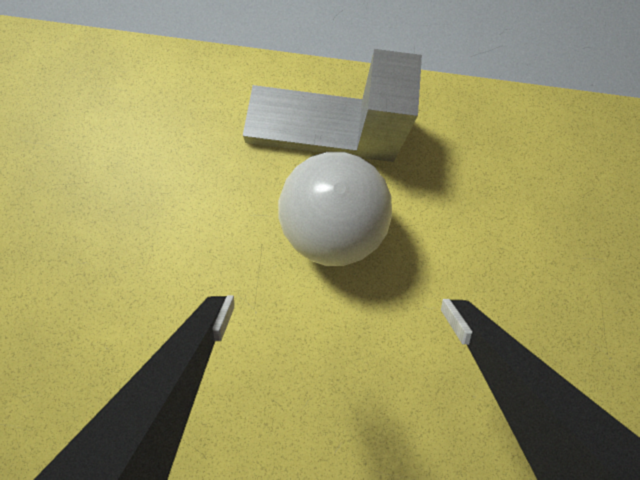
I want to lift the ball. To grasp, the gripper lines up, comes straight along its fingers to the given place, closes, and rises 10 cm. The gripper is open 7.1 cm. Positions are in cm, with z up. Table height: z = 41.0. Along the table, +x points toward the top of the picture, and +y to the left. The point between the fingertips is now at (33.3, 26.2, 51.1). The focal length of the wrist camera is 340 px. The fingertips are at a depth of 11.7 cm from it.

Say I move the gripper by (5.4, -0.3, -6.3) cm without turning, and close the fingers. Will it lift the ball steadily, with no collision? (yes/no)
yes

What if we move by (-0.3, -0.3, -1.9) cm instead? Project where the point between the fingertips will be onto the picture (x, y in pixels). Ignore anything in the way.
(341, 312)

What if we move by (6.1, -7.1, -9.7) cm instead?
(430, 218)

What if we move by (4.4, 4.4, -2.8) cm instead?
(233, 206)

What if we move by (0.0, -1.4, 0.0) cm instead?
(378, 302)
